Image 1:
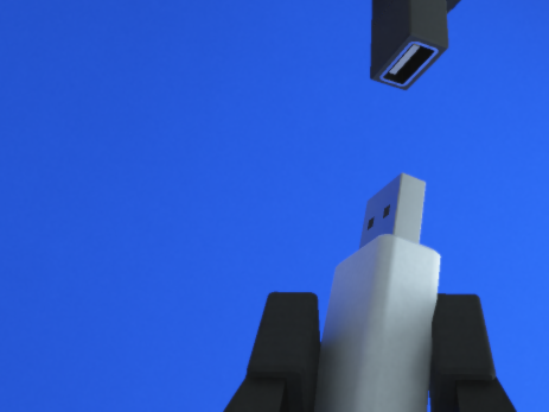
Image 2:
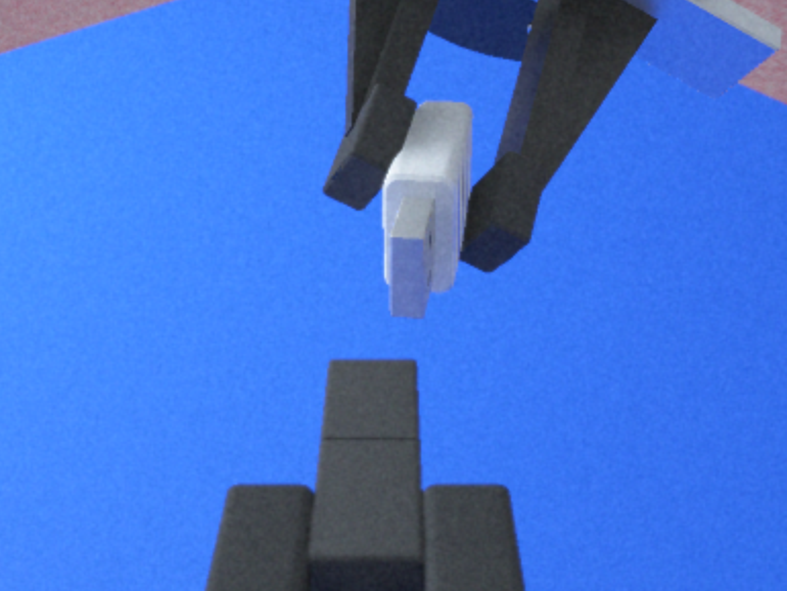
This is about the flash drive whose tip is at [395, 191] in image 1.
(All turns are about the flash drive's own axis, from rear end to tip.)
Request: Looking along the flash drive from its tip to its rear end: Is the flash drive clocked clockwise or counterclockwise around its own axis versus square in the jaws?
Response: Counterclockwise
